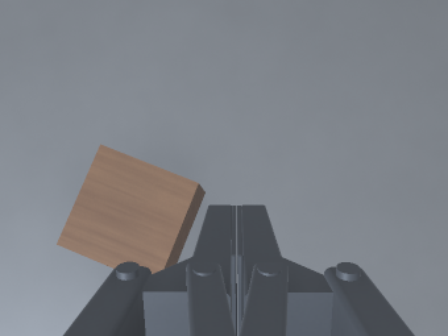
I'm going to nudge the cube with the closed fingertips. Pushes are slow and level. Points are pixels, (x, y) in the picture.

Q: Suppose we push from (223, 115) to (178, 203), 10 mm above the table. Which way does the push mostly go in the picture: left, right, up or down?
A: down

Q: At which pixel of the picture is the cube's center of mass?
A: (138, 215)

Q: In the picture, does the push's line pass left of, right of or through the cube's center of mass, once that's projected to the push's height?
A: Right of it

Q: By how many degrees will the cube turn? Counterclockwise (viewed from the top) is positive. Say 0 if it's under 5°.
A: -38
